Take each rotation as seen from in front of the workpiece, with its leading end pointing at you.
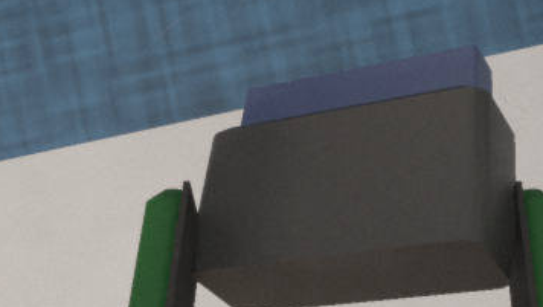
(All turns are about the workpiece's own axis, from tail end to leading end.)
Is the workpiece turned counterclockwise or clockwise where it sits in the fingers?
clockwise
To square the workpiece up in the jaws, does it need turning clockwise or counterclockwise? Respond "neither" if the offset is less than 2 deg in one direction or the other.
counterclockwise
